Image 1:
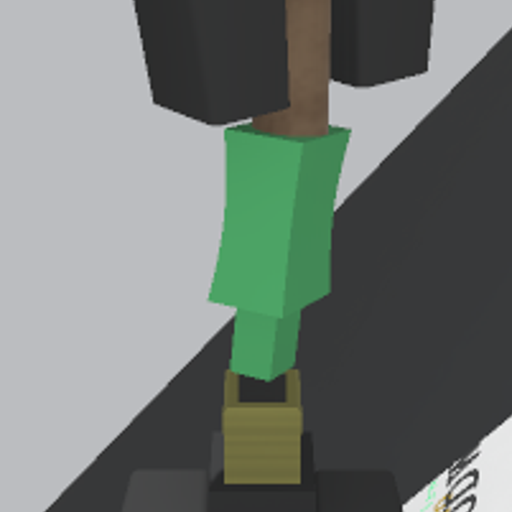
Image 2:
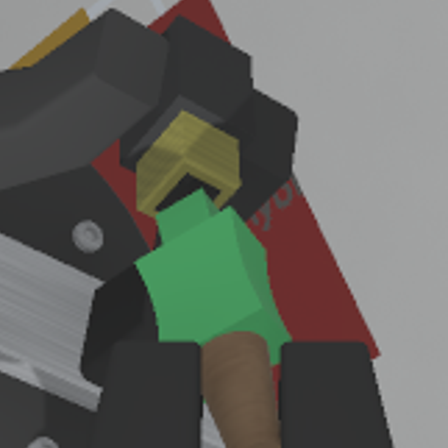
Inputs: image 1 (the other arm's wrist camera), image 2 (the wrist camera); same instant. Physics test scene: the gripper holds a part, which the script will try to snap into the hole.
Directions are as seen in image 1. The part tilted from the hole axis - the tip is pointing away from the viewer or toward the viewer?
toward
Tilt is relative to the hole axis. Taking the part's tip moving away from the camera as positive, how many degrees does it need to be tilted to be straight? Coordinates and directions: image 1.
8°
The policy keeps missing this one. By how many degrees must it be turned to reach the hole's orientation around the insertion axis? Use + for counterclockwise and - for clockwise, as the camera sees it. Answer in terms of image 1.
25°
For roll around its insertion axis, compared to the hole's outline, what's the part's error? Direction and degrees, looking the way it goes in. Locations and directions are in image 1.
Clockwise 25°
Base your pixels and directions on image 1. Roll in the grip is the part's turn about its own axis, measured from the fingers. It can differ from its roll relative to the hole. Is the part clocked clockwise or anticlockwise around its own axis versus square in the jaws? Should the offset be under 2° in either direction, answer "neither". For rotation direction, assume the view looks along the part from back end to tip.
anticlockwise
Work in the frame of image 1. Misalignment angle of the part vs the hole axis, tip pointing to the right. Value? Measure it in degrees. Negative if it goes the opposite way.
-6
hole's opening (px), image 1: [262, 387]
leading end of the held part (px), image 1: [262, 369]
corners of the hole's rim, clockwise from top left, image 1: [239, 373], [285, 373], [285, 402], [238, 402]
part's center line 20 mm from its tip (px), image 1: [285, 167]
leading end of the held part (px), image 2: [188, 212]
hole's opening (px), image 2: [188, 200]
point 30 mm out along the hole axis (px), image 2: [191, 401]
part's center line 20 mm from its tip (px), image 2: [223, 334]
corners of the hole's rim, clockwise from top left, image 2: [187, 173], [221, 191], [188, 226], [154, 209]
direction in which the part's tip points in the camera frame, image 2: [-0.20, -0.69, 0.69]
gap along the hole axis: 2.1 mm
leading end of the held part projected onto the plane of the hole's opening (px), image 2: [187, 200]
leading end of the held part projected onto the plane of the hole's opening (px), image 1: [262, 387]
